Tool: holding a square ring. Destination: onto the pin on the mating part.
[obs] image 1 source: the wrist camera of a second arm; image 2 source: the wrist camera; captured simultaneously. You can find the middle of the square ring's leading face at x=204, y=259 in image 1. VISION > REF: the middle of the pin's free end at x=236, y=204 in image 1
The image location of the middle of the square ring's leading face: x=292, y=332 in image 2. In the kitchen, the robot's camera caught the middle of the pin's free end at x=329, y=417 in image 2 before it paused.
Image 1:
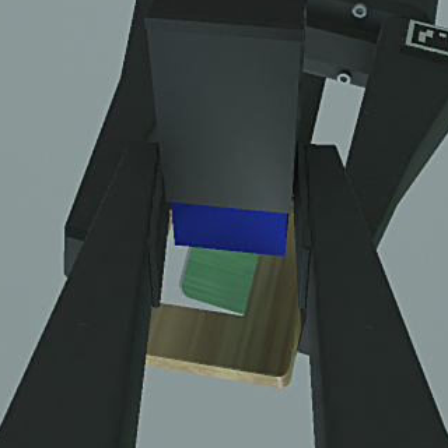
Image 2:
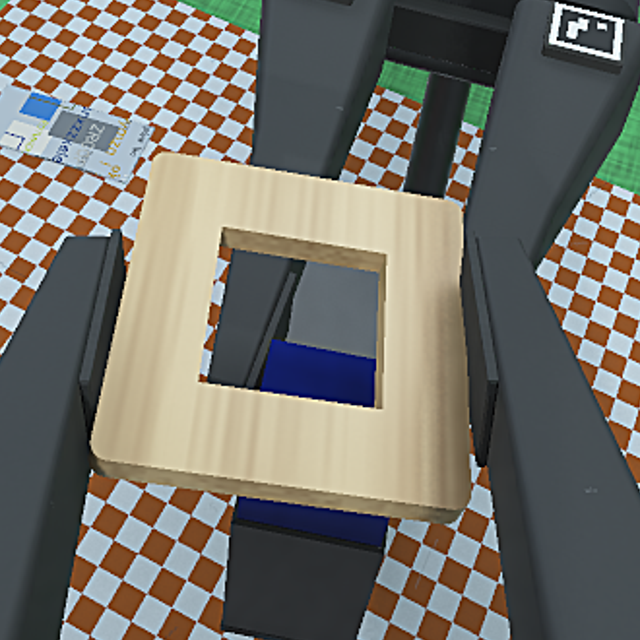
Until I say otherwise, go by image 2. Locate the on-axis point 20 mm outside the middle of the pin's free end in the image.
x=344, y=347

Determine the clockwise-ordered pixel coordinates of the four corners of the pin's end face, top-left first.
x=272, y=338, x=410, y=366, x=393, y=505, x=241, y=474

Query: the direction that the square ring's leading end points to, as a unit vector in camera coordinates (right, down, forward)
[-0.21, 0.70, 0.68]

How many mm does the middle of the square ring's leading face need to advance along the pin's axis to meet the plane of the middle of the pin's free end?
20.1 mm

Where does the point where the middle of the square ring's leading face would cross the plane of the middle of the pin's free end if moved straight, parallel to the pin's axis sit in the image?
x=282, y=403

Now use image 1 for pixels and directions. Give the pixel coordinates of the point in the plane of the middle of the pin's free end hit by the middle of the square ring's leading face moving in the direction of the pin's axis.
x=201, y=204

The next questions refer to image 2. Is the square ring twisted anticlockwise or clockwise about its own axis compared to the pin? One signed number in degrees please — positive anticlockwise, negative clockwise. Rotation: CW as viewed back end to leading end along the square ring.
6

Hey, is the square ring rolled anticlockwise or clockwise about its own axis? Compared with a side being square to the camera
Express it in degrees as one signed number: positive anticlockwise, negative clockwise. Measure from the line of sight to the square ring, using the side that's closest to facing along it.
12

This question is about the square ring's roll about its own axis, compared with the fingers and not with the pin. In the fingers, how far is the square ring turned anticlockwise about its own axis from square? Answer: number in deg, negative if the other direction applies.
-4

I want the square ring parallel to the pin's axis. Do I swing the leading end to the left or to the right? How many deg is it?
right, 6°

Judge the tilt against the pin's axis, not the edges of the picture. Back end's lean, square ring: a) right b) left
a

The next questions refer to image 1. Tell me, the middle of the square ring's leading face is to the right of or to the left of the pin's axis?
left

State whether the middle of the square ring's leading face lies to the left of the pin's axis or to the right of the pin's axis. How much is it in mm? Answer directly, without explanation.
left, 7.4 mm
